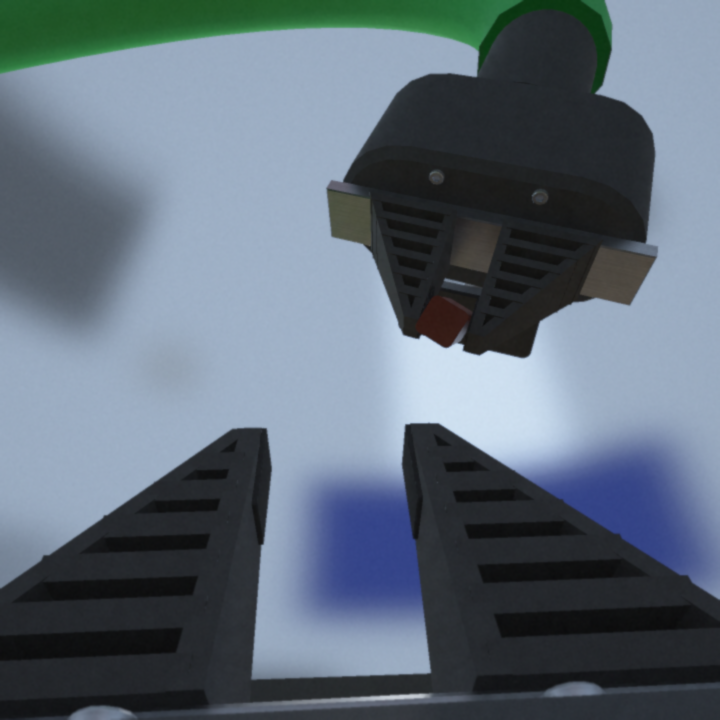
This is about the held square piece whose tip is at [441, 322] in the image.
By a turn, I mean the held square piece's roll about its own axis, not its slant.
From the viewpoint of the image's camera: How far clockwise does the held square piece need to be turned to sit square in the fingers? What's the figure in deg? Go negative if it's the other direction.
-17
